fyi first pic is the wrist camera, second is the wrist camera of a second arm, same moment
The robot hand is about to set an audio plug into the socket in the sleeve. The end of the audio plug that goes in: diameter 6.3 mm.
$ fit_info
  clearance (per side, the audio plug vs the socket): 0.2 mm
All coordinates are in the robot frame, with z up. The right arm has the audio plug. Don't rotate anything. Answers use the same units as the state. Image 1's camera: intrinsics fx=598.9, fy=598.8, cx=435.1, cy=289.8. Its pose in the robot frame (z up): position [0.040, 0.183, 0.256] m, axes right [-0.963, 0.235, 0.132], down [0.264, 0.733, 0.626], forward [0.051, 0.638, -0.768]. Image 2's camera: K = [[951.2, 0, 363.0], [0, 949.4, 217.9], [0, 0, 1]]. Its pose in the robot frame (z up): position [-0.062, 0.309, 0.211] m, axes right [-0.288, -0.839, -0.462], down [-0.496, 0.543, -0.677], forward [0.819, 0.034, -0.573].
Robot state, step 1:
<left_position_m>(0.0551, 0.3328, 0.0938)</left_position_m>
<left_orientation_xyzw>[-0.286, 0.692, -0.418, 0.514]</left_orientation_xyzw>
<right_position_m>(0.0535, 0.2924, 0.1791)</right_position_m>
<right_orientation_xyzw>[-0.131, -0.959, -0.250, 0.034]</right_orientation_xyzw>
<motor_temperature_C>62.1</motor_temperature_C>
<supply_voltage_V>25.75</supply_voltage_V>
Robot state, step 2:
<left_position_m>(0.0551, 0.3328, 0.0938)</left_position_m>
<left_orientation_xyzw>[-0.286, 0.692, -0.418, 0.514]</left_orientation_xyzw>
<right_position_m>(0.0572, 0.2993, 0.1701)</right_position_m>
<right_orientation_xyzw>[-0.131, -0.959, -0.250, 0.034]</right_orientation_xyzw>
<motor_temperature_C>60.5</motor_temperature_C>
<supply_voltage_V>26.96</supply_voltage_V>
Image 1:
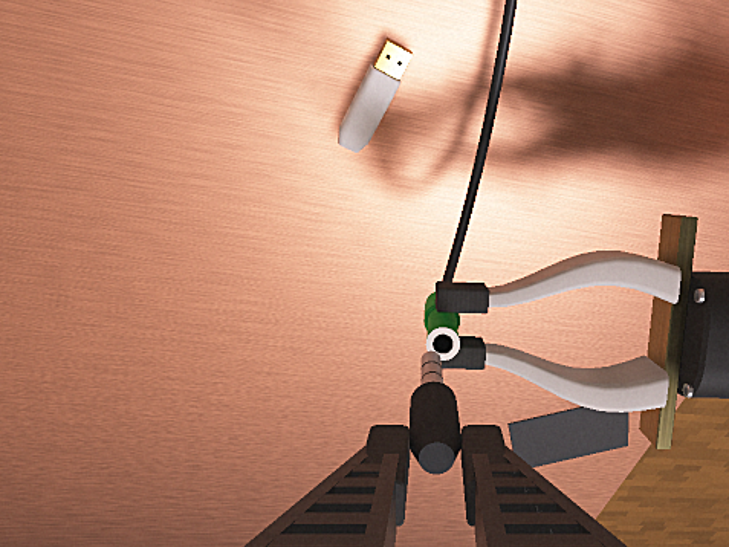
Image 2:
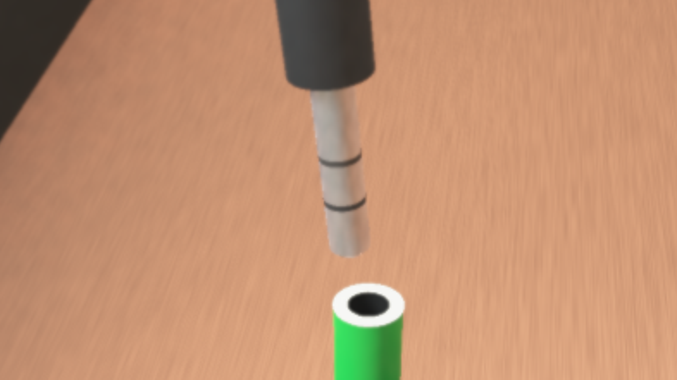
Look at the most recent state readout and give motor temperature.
60.5 C

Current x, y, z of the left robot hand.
(0.0551, 0.3328, 0.0938)
